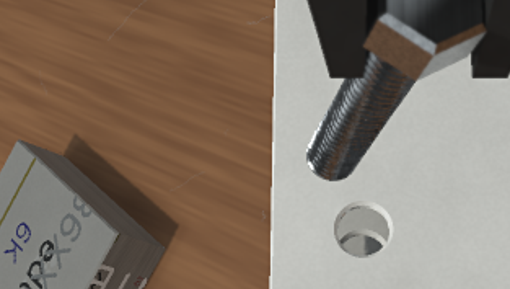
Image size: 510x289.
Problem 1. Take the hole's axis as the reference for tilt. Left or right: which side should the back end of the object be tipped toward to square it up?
Left
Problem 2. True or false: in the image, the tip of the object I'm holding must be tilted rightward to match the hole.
True
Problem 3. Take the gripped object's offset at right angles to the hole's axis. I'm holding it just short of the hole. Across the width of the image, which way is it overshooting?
To the left.
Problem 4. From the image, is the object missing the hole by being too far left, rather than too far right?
Yes
